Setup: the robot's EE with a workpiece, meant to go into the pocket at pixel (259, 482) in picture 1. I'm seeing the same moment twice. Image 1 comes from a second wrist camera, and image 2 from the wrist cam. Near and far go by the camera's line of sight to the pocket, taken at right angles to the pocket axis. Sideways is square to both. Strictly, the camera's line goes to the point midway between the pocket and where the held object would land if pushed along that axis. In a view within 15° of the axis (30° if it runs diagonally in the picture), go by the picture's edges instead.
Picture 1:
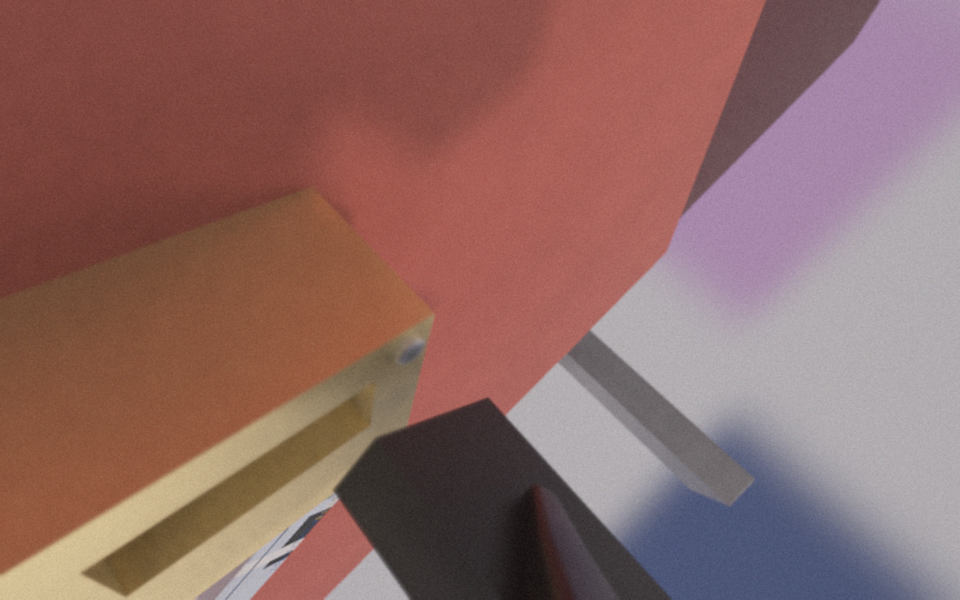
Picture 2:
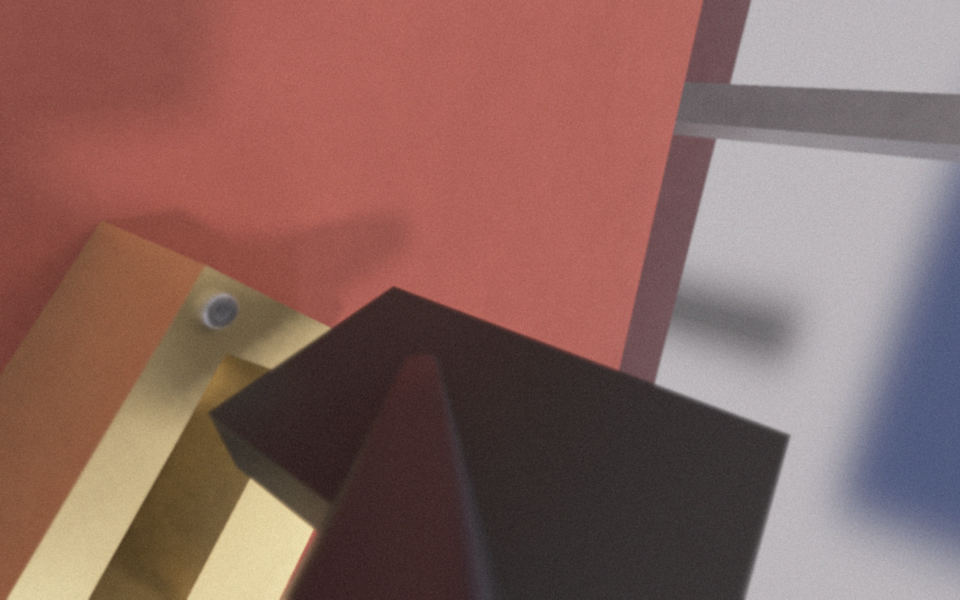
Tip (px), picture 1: (423, 435)
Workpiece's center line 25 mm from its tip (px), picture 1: (512, 544)
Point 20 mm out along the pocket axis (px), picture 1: (329, 584)
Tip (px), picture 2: (322, 367)
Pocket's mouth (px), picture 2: (203, 485)
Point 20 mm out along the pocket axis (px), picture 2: (272, 544)
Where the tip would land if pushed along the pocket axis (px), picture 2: (288, 349)
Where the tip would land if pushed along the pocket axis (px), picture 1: (390, 397)
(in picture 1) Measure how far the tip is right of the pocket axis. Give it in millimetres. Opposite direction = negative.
26.0
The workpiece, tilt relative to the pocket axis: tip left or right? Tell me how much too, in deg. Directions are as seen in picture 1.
Right, 1°
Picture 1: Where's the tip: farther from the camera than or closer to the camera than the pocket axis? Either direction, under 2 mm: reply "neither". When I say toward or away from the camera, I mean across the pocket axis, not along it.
Farther
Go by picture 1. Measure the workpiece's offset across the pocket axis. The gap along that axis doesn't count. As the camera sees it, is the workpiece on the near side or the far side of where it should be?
the far side
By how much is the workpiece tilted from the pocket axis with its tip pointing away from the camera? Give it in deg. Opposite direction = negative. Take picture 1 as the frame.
0
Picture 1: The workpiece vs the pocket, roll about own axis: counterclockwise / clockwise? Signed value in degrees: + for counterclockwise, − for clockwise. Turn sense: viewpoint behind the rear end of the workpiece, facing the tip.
-36
